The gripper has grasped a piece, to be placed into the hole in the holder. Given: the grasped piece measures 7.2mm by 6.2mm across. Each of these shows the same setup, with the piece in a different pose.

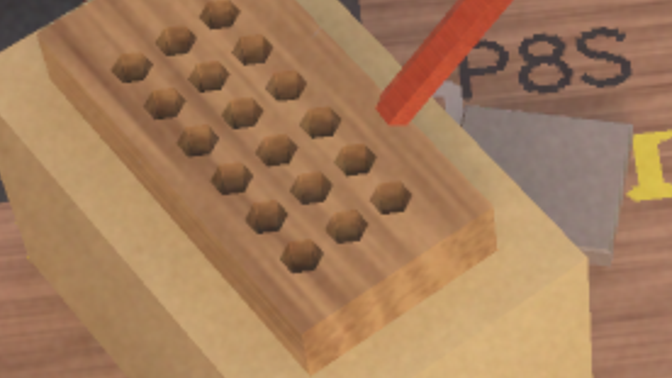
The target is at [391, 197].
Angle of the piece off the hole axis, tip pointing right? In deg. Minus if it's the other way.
-26
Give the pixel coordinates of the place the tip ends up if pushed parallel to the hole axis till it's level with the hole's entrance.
[407, 212]

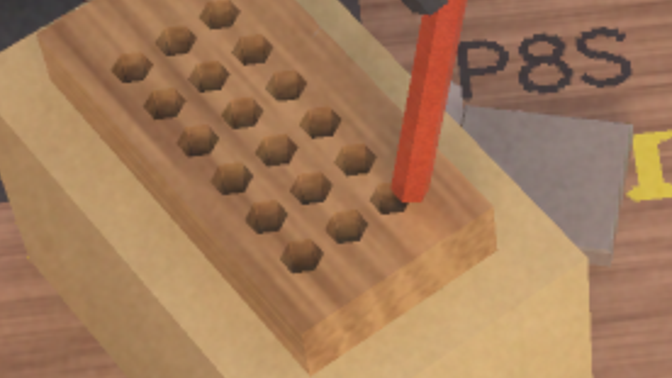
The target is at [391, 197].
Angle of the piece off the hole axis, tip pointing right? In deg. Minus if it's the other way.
-11
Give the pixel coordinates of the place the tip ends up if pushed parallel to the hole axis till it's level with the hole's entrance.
[409, 192]

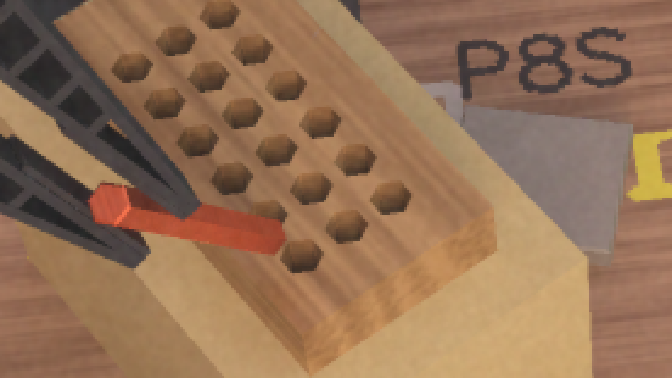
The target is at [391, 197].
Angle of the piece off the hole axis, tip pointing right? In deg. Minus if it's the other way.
16
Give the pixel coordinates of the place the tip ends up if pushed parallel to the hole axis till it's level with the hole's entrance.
[273, 261]

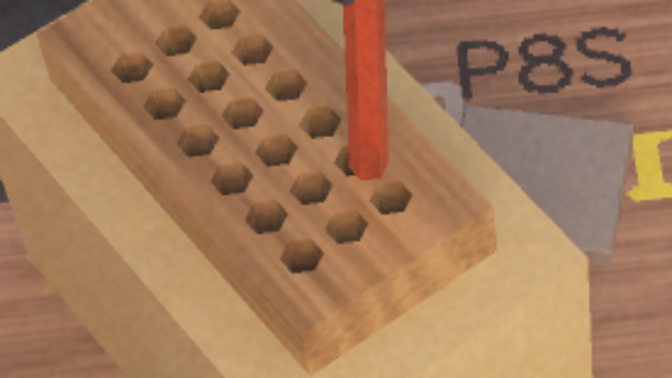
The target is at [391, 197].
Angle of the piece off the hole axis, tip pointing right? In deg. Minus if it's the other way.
-4
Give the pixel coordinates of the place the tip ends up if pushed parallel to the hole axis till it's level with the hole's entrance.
[369, 171]

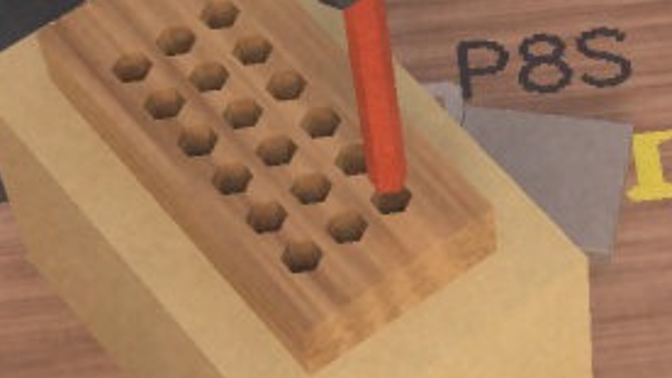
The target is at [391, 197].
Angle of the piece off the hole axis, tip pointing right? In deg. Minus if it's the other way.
0
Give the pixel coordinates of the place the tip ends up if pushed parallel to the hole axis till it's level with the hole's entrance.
[391, 197]

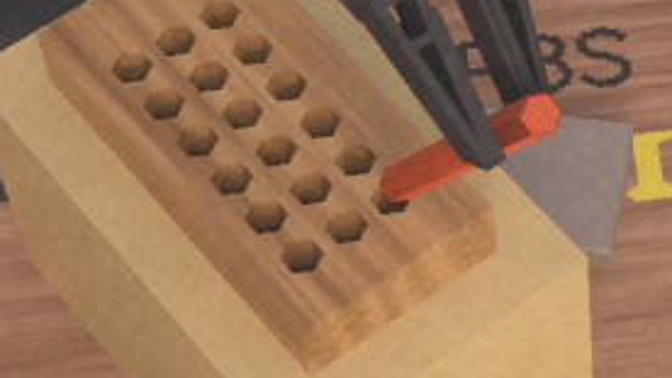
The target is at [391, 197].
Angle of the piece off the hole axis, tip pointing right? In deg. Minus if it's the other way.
-18
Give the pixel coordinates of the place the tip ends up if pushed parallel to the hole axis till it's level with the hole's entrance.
[400, 211]

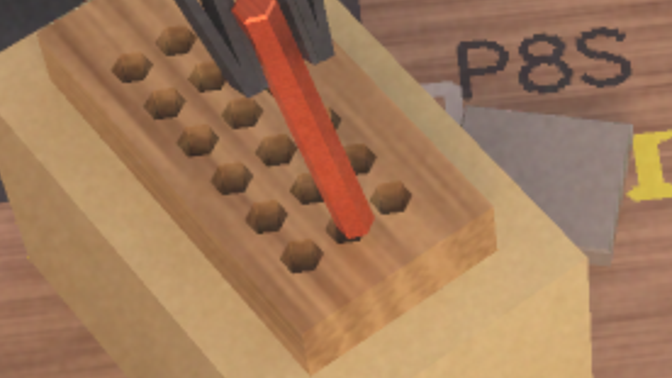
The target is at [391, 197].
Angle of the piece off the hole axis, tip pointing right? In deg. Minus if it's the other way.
8
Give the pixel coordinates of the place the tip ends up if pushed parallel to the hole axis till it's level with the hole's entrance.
[357, 229]

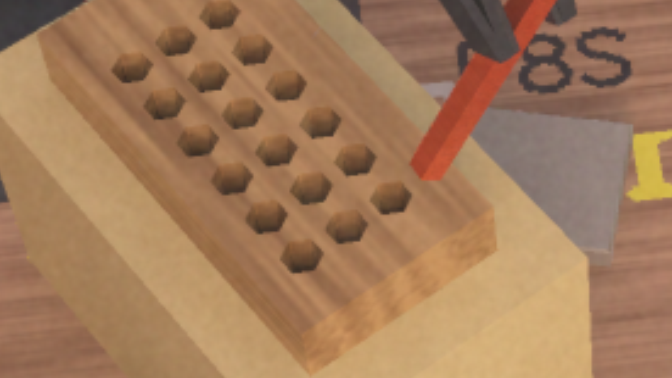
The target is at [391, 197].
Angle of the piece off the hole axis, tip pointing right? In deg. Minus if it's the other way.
-16
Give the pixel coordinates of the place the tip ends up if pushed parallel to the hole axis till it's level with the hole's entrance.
[435, 224]
